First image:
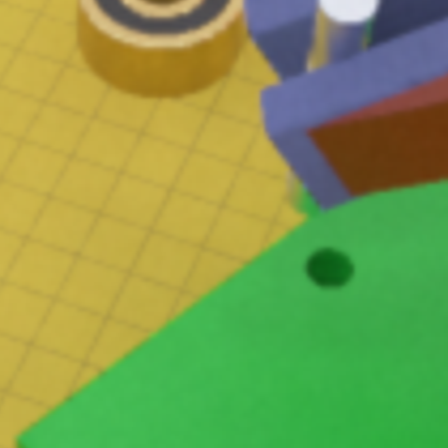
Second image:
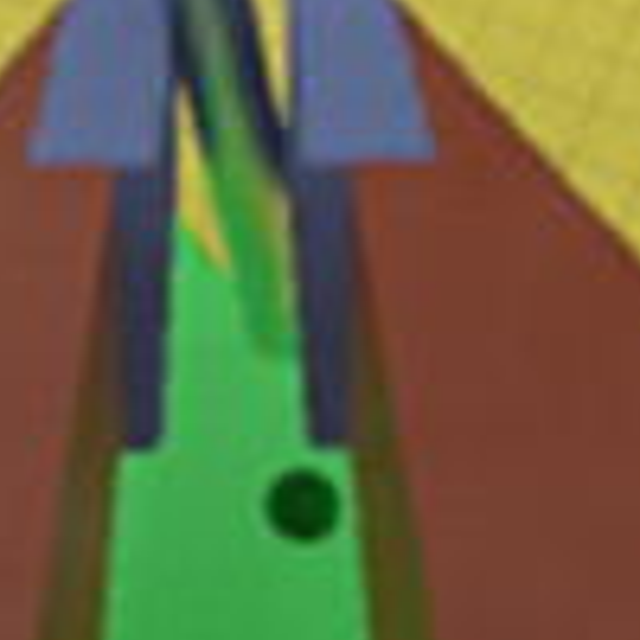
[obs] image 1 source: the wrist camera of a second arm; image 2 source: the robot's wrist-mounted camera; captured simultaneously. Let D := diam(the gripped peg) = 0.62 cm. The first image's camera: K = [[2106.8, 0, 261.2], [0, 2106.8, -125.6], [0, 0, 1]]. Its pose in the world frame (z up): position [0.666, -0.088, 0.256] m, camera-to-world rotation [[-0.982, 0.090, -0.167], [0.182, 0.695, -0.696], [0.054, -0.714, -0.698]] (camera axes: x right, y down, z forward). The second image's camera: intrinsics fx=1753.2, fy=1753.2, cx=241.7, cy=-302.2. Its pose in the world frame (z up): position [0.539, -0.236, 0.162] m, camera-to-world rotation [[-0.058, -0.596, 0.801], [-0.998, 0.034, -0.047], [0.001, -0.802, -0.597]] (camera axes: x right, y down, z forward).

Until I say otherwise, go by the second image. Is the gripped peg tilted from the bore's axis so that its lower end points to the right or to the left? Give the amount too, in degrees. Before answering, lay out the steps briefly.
Lower end at (286, 325)
30 mm back along its center line: (223, 67)
If it were straight, that would be at (293, 63)
The difference has a component of 69.2 px to the left
At about 14.84 px/mm, that's 69.2 / 14.84 = 4.7 mm
Its top leans asin(4.7 / 30) = 9° that way, so its lower end points to the right
Answer: 9° right
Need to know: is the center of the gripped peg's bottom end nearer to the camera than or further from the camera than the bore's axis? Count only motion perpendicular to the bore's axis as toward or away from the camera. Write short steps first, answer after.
The second image: lower end at (286, 325), bore at (303, 504)
The first image: lower end at (310, 194), bore at (329, 268)
Let g be the gap along the axis, d the offset away from the second image's camera, and s the offset to the right in the second image
s ≈ -1.8 mm
In the second image it looks 12.5 mm out along the axis: 0.48 g + 0.88 d + 0.01 s = 12.5
In the first image it looks 8.7 mm out along the axis: 0.58 g - 0.16 d + 0.8 s = 8.7
Solving: g = 18.6 mm, d = 4.1 mm
Answer: further
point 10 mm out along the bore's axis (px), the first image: (335, 223)
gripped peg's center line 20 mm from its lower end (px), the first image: (325, 114)
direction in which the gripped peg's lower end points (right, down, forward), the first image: [-0.07, 0.60, 0.80]
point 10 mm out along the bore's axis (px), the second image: (305, 437)
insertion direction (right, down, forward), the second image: [0.00, 0.80, 0.60]
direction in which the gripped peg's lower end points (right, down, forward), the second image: [0.16, 0.79, 0.59]
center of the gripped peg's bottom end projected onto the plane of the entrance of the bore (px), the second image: (282, 456)
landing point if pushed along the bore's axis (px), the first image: (300, 280)
